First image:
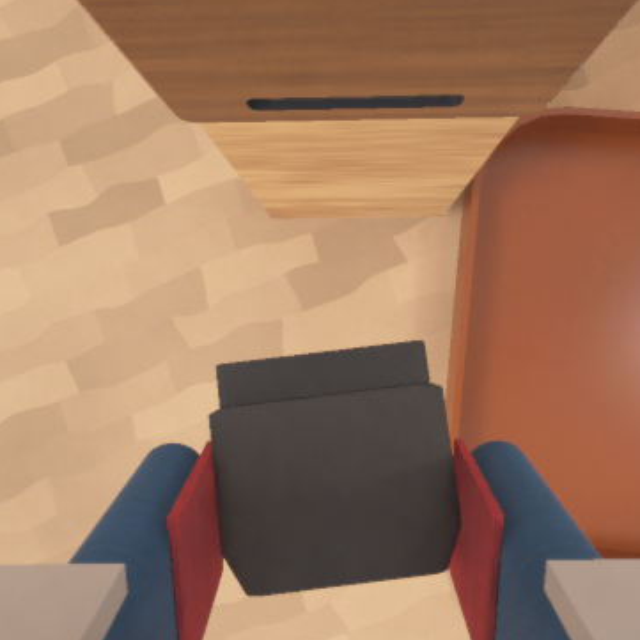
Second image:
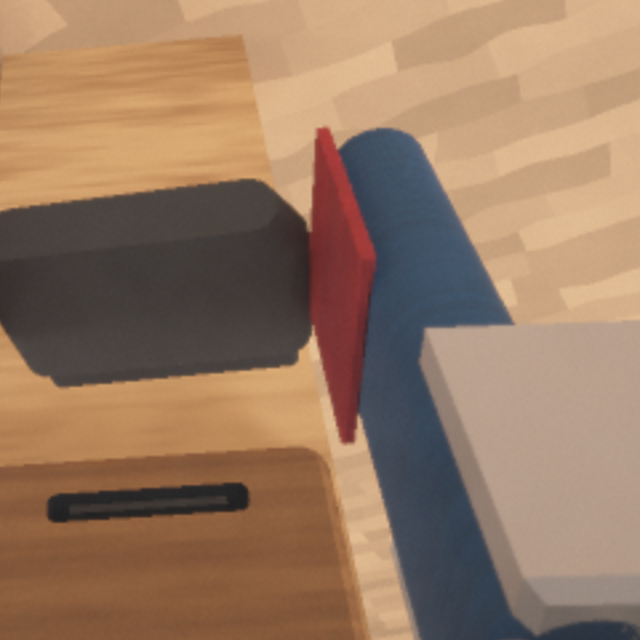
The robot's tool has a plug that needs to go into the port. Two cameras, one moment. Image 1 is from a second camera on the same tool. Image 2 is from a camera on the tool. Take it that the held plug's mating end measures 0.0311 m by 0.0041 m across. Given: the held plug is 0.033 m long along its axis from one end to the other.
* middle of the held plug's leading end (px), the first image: (320, 353)
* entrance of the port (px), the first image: (354, 102)
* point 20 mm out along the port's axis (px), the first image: (355, 239)
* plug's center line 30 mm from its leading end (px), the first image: (344, 560)
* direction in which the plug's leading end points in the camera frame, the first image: [-0.12, -0.98, 0.14]
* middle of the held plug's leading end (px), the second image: (173, 363)
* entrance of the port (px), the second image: (147, 502)
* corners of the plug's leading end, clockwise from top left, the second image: (54, 360), (296, 335), (300, 366), (53, 389)
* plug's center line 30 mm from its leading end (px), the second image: (130, 234)
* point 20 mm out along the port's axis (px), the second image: (139, 436)
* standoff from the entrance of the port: 36.9 mm
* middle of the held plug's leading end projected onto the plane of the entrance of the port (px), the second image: (181, 499)
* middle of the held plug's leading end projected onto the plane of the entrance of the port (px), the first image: (318, 104)

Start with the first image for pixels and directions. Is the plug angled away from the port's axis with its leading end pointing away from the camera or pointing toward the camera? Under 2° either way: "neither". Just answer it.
away

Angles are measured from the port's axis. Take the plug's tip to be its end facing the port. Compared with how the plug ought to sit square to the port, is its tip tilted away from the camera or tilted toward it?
Away from the camera

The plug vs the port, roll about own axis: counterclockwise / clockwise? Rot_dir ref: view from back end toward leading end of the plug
clockwise

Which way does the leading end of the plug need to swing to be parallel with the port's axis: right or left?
right

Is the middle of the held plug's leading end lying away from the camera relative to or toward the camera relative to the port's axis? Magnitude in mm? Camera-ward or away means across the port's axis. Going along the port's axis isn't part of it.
away, 0.3 mm
